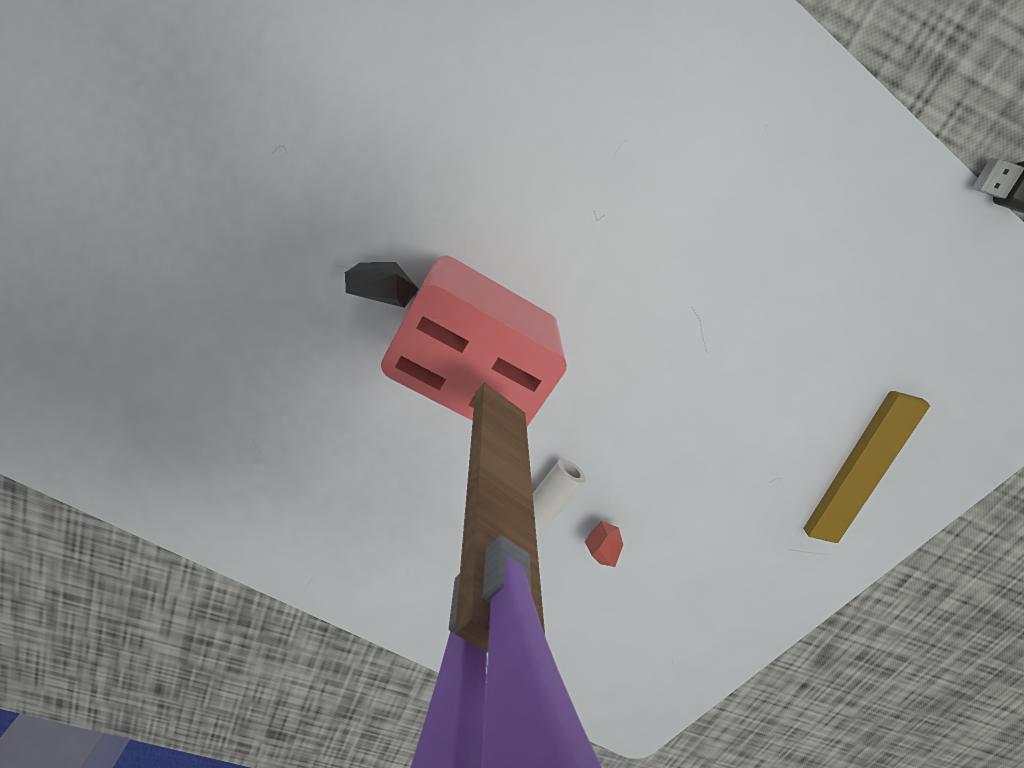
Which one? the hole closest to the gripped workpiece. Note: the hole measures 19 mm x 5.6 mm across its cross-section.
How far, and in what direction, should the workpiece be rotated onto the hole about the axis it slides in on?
10 degrees counterclockwise
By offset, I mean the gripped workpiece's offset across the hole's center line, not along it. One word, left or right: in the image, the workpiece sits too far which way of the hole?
left
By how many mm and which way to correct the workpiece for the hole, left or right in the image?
5.7 mm right
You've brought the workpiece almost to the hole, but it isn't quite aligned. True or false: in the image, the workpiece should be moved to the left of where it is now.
False
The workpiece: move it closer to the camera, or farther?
Closer
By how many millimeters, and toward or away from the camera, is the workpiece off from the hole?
2.0 mm away from the camera.
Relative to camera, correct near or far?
Near
